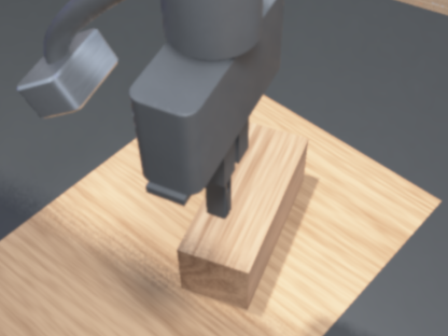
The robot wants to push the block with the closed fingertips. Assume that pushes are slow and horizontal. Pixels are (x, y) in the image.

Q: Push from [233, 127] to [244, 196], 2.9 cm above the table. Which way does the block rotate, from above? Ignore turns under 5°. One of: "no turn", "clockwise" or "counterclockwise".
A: clockwise
